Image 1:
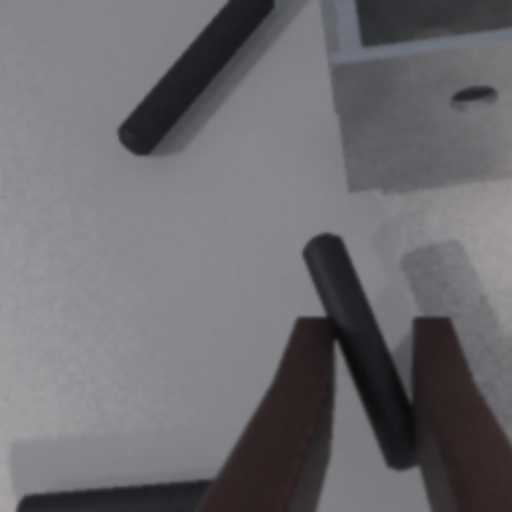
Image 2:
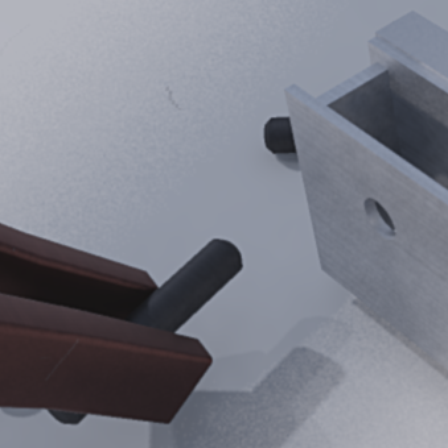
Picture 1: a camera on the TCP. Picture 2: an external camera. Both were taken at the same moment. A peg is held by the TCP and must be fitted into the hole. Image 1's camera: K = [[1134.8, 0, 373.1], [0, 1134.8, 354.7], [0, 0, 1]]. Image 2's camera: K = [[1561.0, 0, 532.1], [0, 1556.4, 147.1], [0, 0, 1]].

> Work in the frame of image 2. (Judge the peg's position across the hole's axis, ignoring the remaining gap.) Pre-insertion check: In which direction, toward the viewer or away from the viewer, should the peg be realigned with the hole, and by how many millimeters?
Toward the viewer, 32 mm
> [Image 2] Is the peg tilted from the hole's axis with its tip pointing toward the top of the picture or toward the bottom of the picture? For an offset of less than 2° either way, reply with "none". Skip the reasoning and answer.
up
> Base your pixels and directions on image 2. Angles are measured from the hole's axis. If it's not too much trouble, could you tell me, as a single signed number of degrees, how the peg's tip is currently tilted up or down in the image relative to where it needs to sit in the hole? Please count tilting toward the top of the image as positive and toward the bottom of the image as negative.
+10°
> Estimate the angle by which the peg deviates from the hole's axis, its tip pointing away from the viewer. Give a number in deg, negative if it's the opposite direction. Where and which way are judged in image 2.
+10
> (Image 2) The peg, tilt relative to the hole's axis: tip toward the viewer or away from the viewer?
away
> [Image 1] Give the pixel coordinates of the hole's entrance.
(474, 99)
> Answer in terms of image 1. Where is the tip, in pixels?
(319, 240)
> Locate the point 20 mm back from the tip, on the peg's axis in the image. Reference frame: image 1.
(360, 340)
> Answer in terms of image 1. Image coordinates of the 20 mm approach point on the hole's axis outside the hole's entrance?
(493, 208)
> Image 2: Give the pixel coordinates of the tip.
(231, 250)
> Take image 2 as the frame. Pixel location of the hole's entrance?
(379, 218)
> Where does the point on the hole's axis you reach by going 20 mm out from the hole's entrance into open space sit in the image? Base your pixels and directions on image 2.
(283, 281)
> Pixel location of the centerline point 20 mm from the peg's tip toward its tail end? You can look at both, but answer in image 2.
(154, 321)
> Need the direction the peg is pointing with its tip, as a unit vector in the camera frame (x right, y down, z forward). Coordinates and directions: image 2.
[0.54, -0.57, 0.62]
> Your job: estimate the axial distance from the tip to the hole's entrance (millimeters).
14
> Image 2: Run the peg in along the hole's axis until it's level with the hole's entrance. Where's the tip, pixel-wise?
(292, 212)
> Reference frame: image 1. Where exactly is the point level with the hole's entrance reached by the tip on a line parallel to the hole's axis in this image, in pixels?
(311, 170)
